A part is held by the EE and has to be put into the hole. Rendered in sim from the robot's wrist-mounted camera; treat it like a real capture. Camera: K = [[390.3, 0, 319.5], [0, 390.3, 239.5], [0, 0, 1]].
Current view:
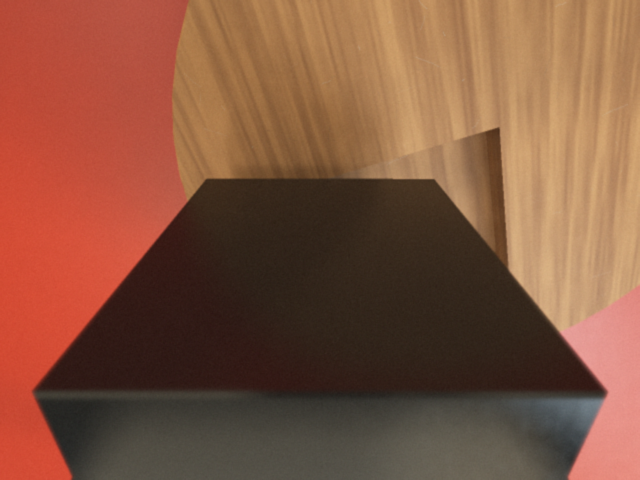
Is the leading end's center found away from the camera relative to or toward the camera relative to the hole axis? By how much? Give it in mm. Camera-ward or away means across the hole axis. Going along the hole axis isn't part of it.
toward, 7.8 mm
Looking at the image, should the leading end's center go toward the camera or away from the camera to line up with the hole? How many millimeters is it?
away, 7.8 mm
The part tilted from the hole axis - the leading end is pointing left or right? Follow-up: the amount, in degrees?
right, 1°
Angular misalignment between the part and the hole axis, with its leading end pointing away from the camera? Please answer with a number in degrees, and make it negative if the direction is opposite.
4
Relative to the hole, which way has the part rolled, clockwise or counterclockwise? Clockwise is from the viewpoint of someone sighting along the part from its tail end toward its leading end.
clockwise
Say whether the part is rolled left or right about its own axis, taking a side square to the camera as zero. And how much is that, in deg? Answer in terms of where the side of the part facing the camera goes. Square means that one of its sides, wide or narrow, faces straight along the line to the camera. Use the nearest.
0°
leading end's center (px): (320, 274)
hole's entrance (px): (410, 244)
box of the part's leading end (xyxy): [206, 178, 433, 350]
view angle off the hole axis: 35°
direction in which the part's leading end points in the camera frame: [0.00, -0.46, 0.89]
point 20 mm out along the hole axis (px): (427, 283)
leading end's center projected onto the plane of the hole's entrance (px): (318, 246)
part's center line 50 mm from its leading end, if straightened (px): (330, 445)
